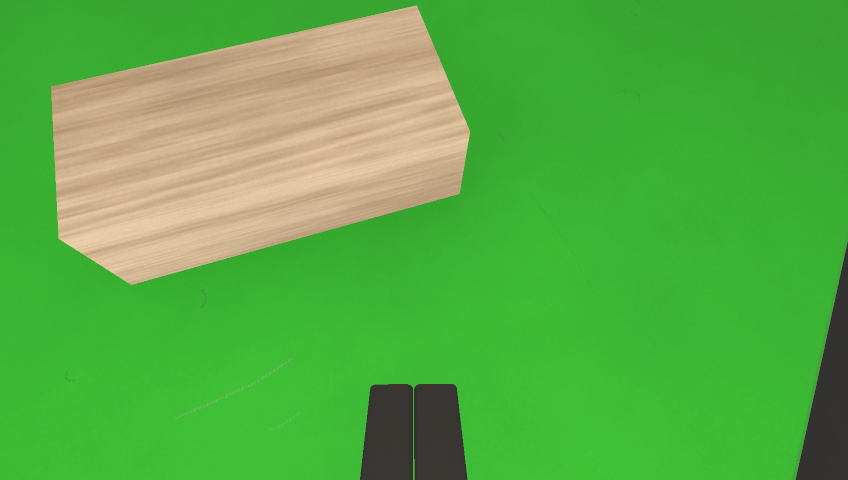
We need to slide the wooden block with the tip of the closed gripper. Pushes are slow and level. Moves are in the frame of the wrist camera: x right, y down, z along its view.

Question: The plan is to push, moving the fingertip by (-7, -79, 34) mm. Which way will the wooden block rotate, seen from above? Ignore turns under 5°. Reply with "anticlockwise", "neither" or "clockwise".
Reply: anticlockwise

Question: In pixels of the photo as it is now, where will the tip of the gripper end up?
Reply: (390, 70)

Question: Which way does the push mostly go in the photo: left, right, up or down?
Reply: up

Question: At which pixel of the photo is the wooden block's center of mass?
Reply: (274, 145)
